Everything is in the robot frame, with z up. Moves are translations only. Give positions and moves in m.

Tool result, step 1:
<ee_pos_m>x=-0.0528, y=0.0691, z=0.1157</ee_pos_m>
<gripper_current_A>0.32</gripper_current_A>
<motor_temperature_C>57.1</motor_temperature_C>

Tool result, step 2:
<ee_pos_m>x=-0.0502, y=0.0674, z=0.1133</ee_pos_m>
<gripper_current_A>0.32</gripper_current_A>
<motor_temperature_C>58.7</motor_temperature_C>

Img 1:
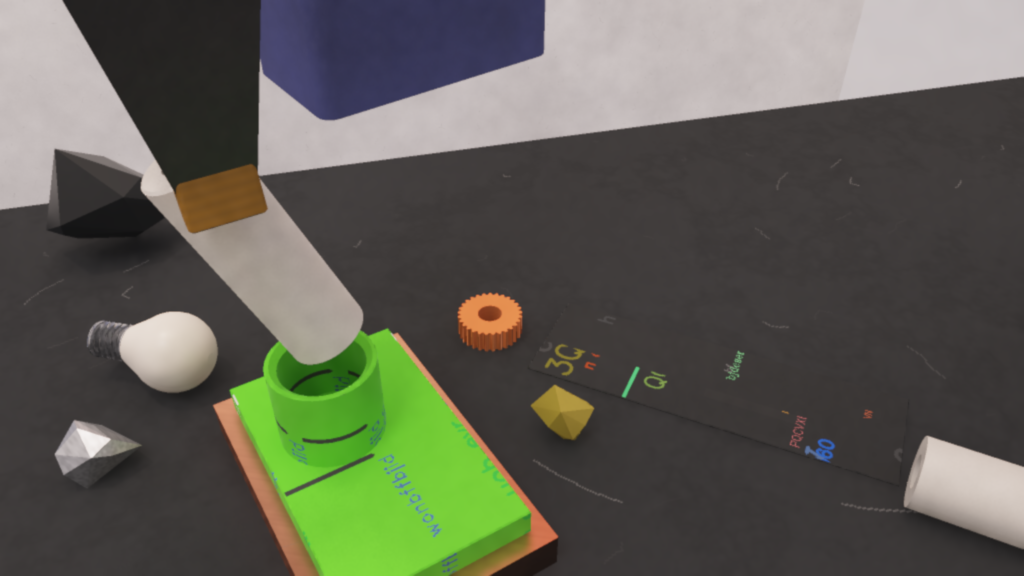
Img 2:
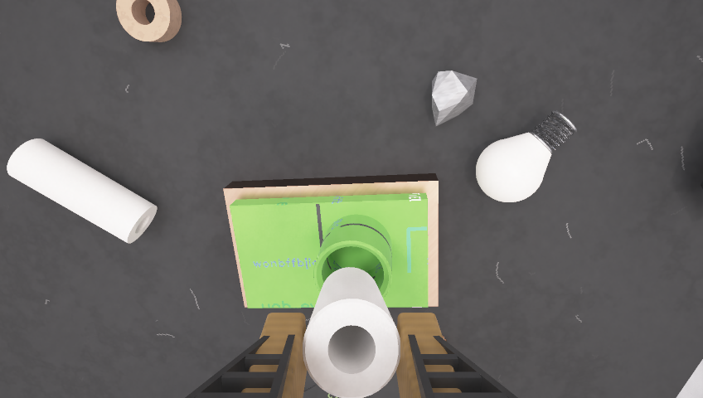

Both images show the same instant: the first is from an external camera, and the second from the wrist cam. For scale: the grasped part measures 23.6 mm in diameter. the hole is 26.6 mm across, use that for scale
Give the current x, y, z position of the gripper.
x=-0.0502, y=0.0674, z=0.1133
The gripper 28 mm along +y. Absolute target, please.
x=-0.0502, y=0.0954, z=0.1133
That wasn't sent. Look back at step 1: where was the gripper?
x=-0.0528, y=0.0691, z=0.1157
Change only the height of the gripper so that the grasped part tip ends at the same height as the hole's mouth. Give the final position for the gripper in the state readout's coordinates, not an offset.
x=-0.0502, y=0.0674, z=0.1036
